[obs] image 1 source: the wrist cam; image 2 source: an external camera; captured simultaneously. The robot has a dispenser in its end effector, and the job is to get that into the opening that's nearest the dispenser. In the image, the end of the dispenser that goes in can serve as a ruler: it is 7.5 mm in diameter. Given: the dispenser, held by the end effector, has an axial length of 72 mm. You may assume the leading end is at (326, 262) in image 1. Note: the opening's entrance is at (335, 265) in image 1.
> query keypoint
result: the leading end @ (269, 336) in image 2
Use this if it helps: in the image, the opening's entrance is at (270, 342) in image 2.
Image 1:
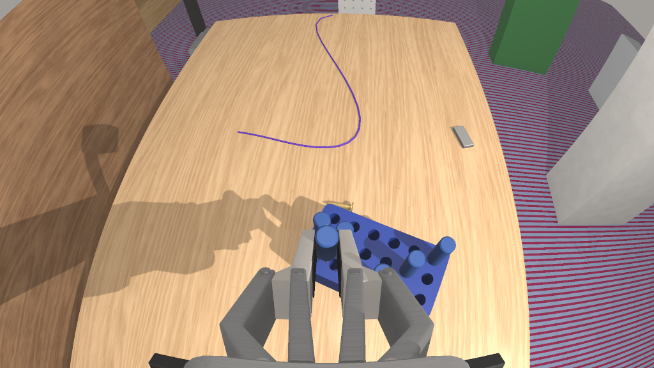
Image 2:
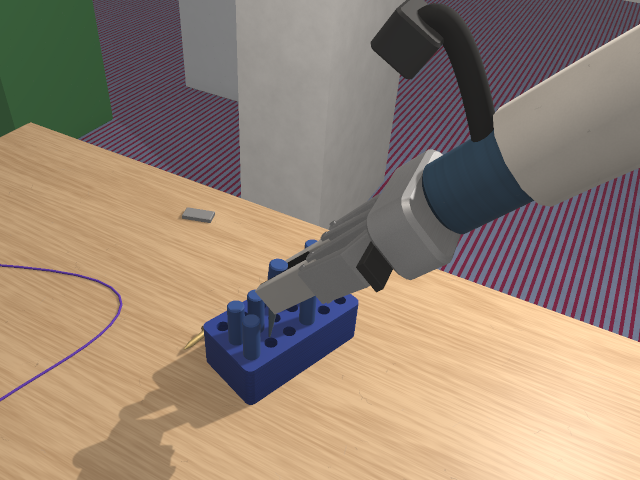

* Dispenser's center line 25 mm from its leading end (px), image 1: (326, 255)
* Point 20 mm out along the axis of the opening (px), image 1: (334, 258)
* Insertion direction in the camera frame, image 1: [0.06, 0.51, 0.86]
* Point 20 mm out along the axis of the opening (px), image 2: (271, 325)
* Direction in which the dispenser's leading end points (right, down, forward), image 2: [-0.13, 0.79, 0.60]
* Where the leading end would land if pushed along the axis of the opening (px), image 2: (269, 348)
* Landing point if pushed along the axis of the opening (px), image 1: (327, 266)
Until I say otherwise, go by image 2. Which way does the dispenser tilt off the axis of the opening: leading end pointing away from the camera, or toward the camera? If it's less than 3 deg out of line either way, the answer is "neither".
neither
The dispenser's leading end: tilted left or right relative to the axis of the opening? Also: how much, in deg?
5 deg left
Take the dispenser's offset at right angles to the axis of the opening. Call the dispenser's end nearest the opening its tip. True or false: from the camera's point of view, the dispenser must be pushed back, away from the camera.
True
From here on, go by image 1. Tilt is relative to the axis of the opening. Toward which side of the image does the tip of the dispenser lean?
Left
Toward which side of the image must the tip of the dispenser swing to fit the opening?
Right
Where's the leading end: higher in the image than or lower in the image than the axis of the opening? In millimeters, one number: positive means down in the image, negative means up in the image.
+1.6
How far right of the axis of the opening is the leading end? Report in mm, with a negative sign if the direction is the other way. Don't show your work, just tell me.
-6.2
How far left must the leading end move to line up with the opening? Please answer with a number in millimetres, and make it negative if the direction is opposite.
-6.2
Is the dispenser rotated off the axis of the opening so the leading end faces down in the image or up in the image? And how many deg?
4 deg up
